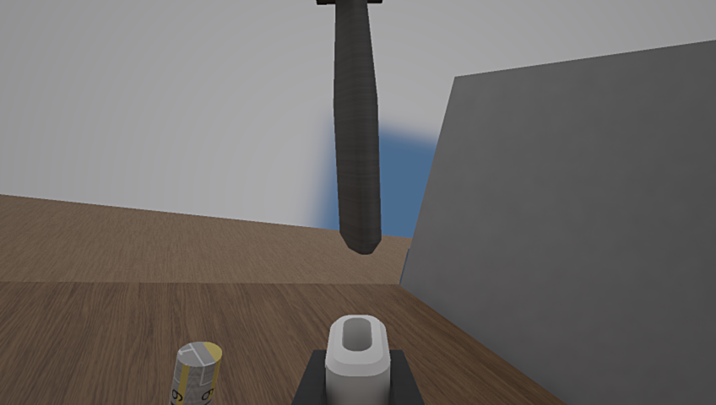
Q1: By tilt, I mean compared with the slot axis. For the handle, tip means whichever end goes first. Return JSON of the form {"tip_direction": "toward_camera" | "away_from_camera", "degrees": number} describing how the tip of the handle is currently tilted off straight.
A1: {"tip_direction": "away_from_camera", "degrees": 2}
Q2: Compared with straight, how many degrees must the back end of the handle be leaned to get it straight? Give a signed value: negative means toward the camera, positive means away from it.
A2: +2°
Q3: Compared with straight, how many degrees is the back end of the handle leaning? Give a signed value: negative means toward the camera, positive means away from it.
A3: -2°
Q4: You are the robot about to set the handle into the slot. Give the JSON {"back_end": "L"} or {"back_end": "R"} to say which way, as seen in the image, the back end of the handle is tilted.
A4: {"back_end": "L"}
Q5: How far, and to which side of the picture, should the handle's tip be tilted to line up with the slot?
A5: 2° to the left
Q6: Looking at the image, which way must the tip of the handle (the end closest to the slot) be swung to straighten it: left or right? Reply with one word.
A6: left
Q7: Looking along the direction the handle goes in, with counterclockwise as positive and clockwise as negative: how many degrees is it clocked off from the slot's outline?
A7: 30°
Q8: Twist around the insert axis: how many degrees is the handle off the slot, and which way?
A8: 30°, counterclockwise
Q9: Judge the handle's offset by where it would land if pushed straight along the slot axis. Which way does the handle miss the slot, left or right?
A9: right
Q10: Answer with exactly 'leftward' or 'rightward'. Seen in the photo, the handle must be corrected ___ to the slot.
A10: leftward
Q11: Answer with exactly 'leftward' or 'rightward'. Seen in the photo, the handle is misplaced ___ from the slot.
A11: rightward
